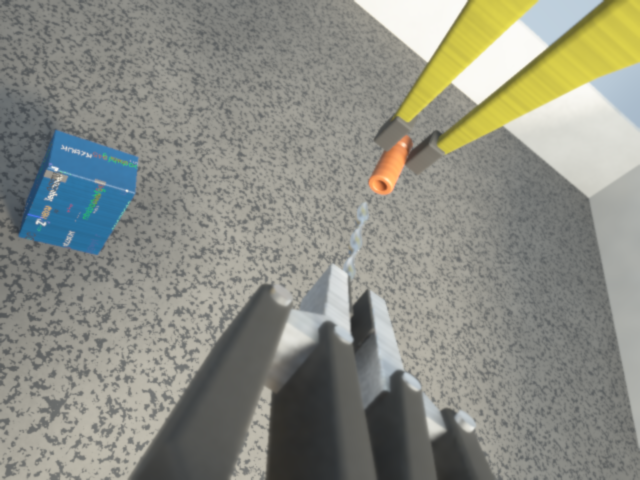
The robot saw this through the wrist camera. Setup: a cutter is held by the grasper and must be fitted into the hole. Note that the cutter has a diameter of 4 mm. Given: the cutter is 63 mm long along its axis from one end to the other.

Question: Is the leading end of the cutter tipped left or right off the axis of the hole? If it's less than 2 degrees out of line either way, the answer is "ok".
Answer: left
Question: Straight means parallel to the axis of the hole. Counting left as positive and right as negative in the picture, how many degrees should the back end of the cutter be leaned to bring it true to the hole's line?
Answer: 10°
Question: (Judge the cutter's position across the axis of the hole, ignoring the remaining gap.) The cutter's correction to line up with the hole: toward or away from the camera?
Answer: Away
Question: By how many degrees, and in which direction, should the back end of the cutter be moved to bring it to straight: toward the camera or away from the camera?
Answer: 4°, toward the camera
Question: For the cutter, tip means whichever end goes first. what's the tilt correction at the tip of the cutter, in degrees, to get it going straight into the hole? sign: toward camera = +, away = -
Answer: -4°
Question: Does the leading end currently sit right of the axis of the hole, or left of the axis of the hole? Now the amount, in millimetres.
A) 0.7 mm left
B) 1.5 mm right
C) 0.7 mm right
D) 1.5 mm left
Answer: D
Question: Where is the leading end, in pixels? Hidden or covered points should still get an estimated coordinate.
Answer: (364, 205)
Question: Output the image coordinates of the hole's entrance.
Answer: (380, 185)
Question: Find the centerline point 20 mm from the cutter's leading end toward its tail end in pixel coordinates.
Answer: (351, 259)
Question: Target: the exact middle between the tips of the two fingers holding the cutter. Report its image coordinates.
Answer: (343, 300)
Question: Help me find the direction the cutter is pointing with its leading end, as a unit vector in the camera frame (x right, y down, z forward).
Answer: [0.24, -0.82, 0.52]
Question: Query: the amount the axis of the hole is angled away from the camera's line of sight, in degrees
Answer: 47 degrees
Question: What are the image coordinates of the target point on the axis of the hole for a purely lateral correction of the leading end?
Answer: (368, 209)
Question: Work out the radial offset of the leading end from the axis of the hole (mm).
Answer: 1.9 mm
